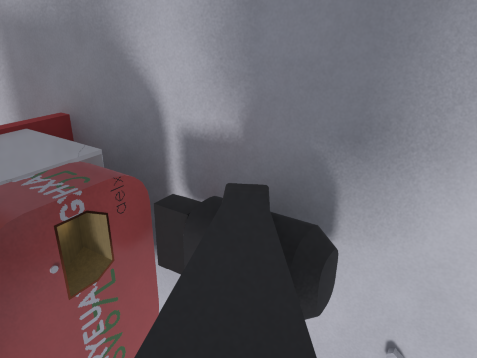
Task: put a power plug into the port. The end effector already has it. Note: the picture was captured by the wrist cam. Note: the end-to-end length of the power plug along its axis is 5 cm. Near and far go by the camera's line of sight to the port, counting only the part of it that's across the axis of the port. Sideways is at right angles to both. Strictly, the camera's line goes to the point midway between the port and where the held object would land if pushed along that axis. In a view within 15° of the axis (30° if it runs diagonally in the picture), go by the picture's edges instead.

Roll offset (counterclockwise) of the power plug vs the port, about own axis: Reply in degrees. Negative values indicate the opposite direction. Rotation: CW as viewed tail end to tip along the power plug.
-1.4
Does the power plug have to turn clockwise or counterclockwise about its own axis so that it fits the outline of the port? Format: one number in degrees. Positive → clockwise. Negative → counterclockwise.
-1.4
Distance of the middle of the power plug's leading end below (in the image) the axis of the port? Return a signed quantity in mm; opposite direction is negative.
-15.0
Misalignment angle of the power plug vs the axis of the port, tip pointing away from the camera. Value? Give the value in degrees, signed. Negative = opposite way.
0.4
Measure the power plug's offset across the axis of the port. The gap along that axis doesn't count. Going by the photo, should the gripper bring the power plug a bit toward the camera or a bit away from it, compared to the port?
A bit toward the camera, 19.4 mm.
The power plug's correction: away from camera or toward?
Toward the camera.
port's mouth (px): [87, 250]
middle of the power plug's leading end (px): [170, 225]
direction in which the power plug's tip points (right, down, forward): [-0.84, -0.21, 0.50]
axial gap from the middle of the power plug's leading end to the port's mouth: 6.8 mm
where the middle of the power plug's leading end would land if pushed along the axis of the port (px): [154, 219]
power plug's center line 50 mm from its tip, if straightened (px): [327, 283]
